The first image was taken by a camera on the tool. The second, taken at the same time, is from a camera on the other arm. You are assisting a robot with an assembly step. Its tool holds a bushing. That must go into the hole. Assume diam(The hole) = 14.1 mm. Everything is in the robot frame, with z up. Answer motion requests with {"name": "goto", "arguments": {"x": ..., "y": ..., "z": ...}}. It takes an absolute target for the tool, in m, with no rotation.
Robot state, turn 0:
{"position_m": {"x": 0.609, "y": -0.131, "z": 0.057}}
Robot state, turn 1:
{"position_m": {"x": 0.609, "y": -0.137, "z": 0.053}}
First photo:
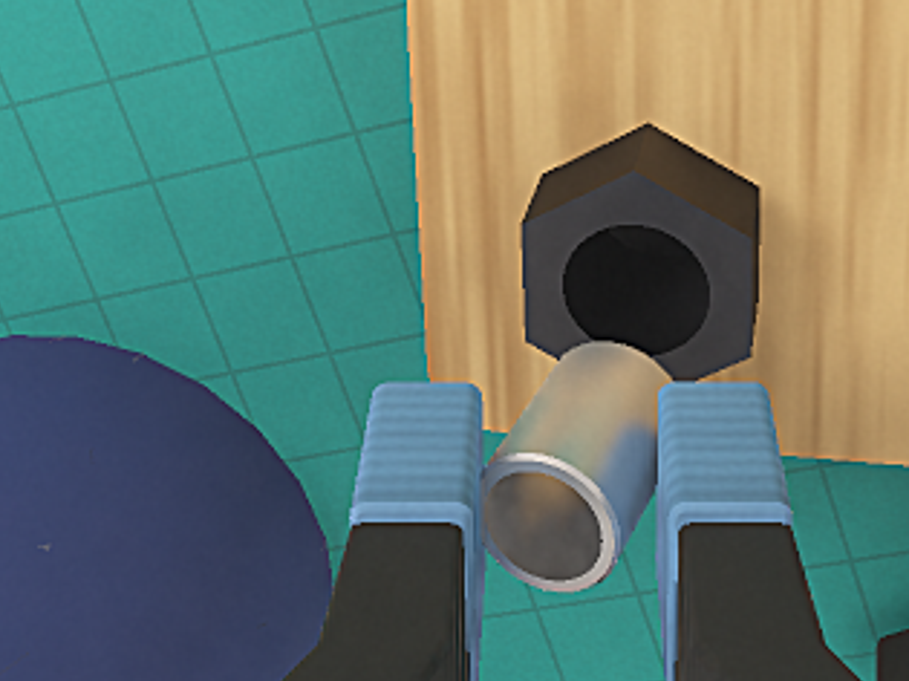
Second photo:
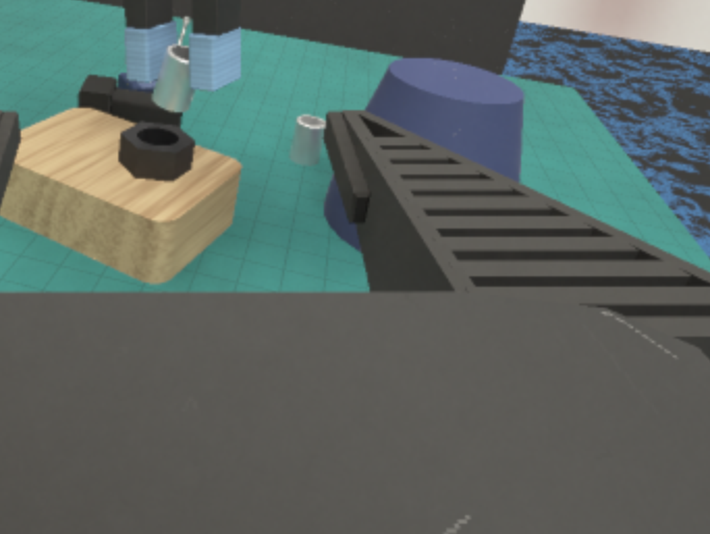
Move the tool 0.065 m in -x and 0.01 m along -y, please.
{"name": "goto", "arguments": {"x": 0.544, "y": -0.147, "z": 0.053}}

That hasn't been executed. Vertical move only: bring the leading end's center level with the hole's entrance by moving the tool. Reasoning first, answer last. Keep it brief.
Now at {"x": 0.609, "y": -0.137, "z": 0.053}
Move by {"x": 0.000, "y": 0.000, "z": -0.011}
x: 0.609 + 0.000 = 0.609
y: -0.137 + 0.000 = -0.137
z: 0.053 - 0.011 = 0.042
Answer: {"name": "goto", "arguments": {"x": 0.609, "y": -0.137, "z": 0.042}}
